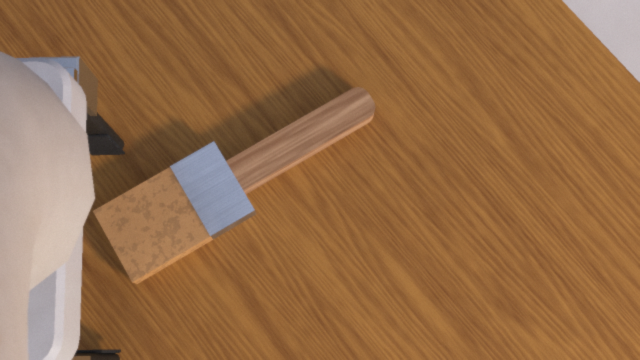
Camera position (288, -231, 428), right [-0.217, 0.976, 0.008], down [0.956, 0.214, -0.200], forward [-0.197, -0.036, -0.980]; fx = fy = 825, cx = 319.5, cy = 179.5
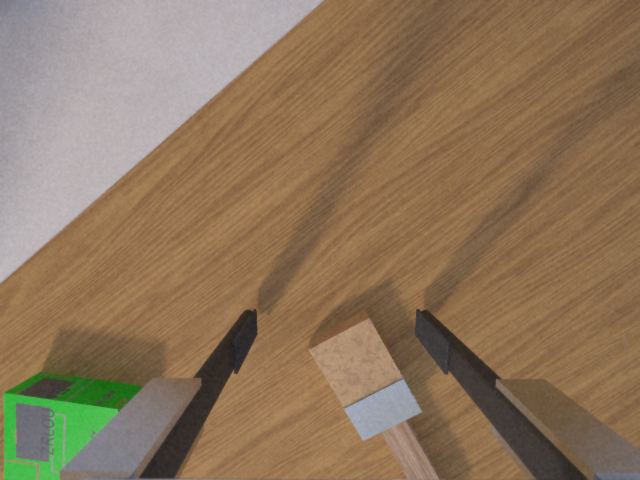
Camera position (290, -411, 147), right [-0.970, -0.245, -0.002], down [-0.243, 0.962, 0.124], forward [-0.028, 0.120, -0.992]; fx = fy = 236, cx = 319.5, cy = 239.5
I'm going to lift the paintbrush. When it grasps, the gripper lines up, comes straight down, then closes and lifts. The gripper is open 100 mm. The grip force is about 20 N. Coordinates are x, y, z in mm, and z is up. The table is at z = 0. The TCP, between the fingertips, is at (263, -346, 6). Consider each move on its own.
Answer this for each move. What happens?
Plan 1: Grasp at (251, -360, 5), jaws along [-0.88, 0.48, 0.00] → A finger catches its edge, and pushes it aside.
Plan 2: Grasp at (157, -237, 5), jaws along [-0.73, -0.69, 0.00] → It's held firmly, and lifts cleanly.
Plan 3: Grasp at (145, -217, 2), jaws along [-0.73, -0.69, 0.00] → The fingers miss it, and close on air.
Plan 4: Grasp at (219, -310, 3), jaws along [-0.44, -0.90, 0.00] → It's held firmly, and lifts cleanly.
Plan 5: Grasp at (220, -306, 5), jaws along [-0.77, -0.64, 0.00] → It's held firmly, and lifts cleanly.
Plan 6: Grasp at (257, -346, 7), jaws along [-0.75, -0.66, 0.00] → It's held firmly, and lifts cleanly.
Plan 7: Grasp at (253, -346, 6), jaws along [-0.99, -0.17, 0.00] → A finger catches its edge, and pushes it aside.
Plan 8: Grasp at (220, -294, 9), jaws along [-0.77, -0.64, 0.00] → It's held firmly, and lifts cleanly.
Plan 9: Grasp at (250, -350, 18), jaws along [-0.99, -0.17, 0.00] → The fingers miss it, and close on air.
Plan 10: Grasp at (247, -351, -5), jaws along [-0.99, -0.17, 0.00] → A finger hits the table on the way in.
